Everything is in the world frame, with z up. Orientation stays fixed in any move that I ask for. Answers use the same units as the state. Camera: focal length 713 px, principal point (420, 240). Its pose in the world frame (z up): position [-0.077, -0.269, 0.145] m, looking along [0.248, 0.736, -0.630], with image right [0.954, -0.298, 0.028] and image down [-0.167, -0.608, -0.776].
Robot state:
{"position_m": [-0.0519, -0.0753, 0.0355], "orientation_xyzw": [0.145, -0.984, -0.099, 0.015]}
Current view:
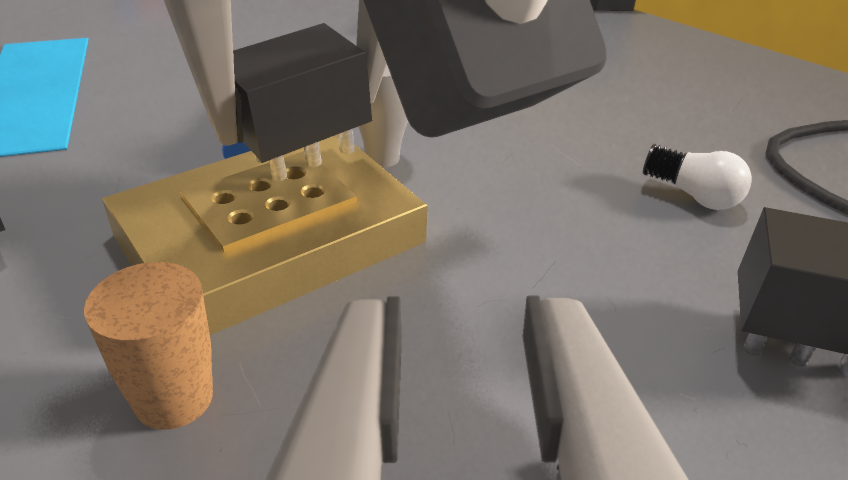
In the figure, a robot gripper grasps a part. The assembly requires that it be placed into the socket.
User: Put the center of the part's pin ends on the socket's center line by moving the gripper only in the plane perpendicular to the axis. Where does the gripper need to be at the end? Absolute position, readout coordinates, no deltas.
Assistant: [-0.0656, -0.0871, 0.0355]
